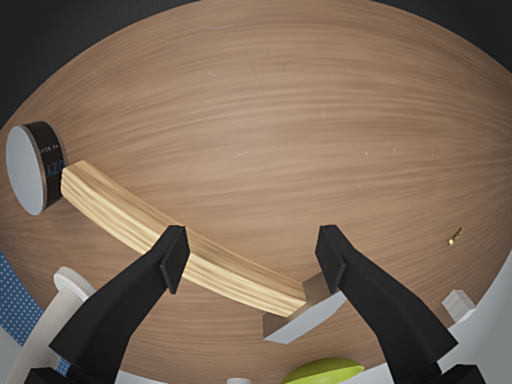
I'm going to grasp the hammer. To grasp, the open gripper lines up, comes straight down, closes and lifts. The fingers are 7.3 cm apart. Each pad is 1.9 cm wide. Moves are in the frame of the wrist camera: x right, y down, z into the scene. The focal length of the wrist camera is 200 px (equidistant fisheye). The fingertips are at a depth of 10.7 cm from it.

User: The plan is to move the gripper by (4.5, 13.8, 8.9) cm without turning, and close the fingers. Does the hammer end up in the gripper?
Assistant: No
